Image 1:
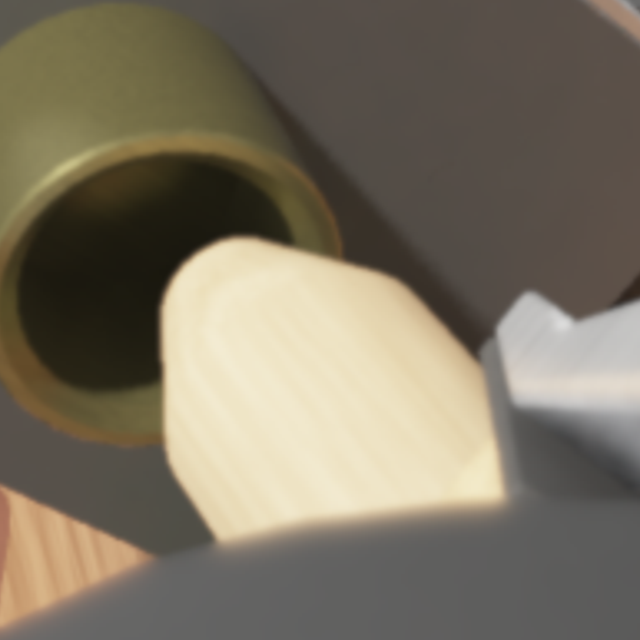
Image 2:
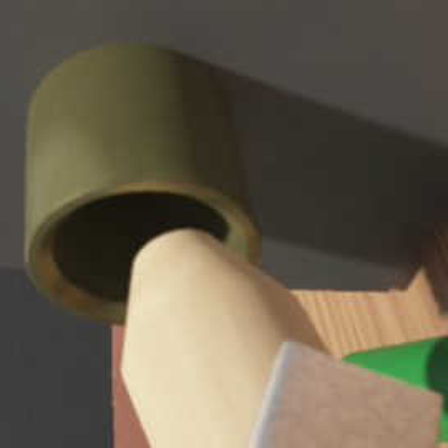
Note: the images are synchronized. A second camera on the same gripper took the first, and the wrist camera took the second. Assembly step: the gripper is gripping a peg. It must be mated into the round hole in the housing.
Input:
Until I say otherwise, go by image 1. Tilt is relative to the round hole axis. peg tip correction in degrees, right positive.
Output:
10
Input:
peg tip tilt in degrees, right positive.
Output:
-10
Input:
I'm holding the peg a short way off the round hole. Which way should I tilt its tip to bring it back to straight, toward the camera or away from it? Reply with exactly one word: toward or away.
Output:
away
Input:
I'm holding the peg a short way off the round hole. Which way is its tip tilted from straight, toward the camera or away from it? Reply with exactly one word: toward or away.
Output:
toward
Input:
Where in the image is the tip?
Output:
(226, 297)
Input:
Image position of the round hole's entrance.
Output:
(163, 299)
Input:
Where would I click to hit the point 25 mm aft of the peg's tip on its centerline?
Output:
(361, 469)
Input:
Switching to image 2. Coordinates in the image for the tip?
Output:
(176, 260)
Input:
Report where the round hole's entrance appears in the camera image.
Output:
(144, 262)
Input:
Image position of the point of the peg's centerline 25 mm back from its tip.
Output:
(247, 410)
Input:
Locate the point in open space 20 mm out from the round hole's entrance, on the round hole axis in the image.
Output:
(162, 385)
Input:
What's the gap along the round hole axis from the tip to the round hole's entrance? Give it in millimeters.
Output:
2.4 mm
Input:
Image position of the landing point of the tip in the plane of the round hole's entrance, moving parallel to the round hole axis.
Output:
(174, 246)
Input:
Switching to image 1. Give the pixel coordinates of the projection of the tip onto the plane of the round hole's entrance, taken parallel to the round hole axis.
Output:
(219, 282)
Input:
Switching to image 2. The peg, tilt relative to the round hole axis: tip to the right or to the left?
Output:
Left
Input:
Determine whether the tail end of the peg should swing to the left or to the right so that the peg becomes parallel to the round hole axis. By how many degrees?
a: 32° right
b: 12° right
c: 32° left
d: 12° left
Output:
d
